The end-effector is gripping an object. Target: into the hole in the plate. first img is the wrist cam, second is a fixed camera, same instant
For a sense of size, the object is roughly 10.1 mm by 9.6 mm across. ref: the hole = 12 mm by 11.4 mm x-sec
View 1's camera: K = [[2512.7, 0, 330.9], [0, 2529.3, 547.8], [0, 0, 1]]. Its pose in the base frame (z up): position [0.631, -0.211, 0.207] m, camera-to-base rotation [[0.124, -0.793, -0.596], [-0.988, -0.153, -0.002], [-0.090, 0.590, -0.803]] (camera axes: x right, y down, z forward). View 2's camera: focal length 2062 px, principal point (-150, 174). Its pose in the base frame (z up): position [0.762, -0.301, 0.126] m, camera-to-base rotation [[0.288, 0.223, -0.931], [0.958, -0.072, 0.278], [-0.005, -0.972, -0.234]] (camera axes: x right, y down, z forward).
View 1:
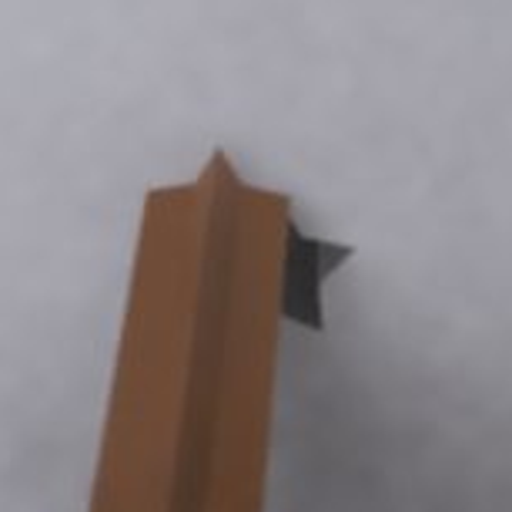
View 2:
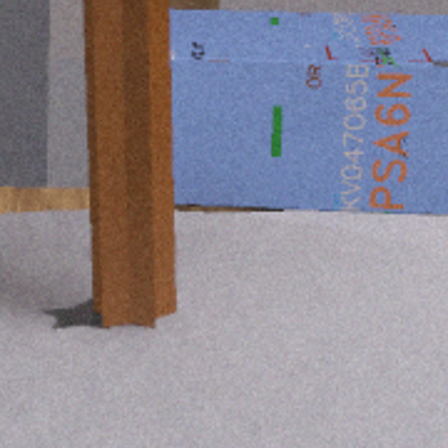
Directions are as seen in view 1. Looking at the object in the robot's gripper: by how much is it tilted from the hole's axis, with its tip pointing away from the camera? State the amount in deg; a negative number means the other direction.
0

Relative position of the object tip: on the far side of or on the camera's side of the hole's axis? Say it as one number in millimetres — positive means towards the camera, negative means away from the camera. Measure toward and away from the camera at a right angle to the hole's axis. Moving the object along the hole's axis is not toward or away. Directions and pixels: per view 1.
4.7

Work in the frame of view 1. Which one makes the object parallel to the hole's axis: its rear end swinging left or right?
Right

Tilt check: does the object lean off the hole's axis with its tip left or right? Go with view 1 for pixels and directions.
Right

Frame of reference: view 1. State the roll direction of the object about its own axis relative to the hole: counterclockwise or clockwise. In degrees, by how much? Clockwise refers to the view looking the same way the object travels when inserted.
0°
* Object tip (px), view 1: (218, 212)
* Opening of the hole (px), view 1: (273, 270)
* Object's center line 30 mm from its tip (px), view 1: (187, 452)
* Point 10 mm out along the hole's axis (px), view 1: (271, 344)
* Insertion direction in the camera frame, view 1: [-0.01, -0.59, 0.80]
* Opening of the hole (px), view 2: (85, 315)
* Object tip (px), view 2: (133, 317)
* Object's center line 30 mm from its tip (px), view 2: (126, 74)
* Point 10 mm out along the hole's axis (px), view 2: (80, 237)
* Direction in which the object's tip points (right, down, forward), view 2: [0.06, 0.97, 0.25]
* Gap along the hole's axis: 0.3 mm
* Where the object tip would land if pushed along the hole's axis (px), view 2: (133, 319)
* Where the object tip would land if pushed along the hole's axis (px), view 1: (219, 210)

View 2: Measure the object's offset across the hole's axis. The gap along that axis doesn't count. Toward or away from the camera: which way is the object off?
Toward the camera

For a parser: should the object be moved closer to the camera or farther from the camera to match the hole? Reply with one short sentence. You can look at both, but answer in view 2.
It should be moved farther from the camera.
